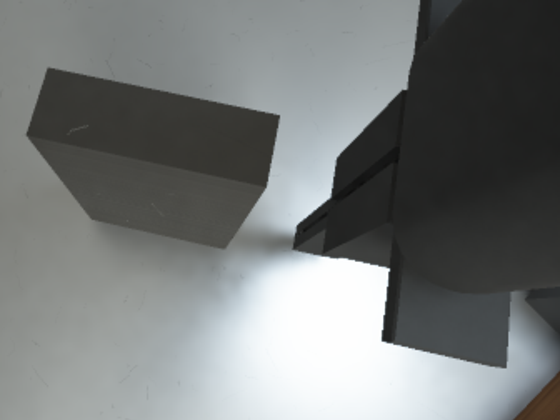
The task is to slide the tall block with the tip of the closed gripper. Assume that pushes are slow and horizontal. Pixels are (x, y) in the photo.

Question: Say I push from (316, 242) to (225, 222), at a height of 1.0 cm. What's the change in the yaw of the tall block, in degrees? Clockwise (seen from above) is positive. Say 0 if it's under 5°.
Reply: 0

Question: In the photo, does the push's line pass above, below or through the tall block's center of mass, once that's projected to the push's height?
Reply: Through it

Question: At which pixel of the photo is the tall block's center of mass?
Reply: (159, 182)
